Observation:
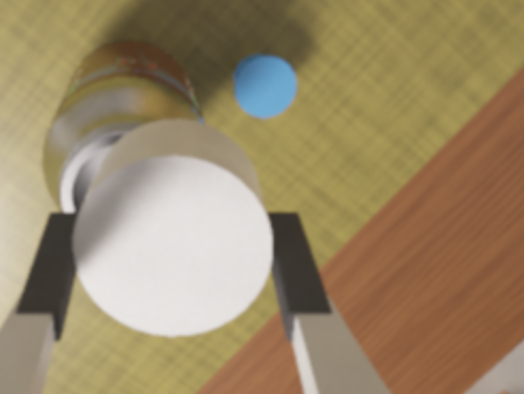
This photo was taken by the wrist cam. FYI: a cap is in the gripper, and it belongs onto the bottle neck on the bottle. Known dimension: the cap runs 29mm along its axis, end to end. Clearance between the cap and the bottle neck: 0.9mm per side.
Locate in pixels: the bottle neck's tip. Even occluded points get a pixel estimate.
(127, 196)
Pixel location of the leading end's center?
(176, 199)
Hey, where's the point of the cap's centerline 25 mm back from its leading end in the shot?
(172, 241)
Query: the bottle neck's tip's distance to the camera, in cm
17.6 cm
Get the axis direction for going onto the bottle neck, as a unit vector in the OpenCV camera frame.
[-0.05, -0.35, 0.94]
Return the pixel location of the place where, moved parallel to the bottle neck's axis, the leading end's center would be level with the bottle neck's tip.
(174, 187)
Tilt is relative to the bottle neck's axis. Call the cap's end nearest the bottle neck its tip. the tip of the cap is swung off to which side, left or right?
right
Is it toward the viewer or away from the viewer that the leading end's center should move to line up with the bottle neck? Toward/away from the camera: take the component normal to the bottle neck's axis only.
Away
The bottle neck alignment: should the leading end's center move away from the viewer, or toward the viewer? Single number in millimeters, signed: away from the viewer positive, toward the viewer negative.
2
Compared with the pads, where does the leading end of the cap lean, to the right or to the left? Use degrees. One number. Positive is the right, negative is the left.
2
